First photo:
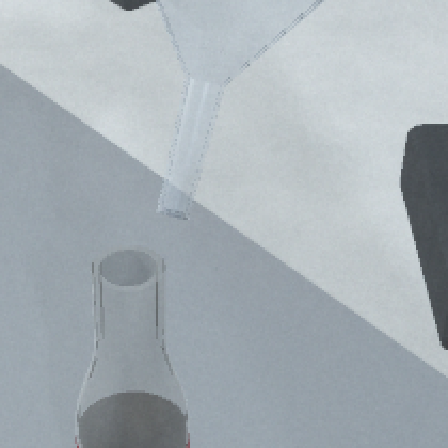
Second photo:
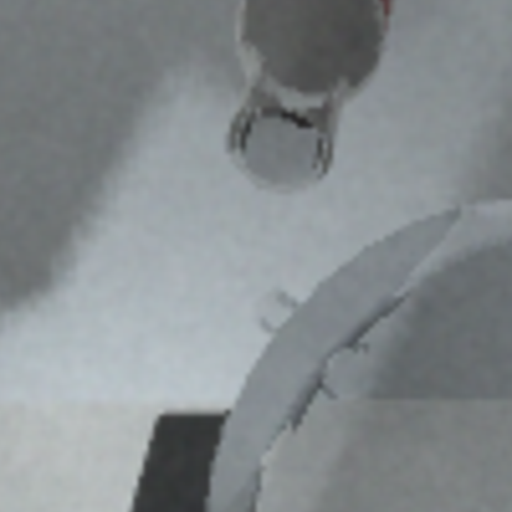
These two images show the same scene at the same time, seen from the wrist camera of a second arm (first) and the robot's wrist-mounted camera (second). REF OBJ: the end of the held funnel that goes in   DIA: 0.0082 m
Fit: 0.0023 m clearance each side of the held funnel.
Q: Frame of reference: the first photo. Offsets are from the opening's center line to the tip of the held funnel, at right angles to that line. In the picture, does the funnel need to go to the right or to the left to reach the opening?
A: It needs to go to the left.
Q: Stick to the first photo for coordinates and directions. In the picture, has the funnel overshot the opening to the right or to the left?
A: It has overshot to the right.
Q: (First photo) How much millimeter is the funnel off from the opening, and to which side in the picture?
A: 9.6 mm to the right
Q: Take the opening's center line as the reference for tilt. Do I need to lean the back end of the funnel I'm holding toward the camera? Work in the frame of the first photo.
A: Yes.
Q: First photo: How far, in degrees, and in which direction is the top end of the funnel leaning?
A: 15° to the right
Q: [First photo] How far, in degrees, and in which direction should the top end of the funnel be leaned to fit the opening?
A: 15° to the left
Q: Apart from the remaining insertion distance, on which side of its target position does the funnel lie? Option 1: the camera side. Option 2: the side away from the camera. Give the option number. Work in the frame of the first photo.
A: 1
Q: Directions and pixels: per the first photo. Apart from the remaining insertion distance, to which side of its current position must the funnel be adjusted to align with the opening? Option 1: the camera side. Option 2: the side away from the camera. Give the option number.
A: 2
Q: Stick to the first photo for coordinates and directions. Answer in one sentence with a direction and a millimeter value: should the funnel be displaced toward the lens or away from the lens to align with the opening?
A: It should be displaced 12.1 mm away from the lens.
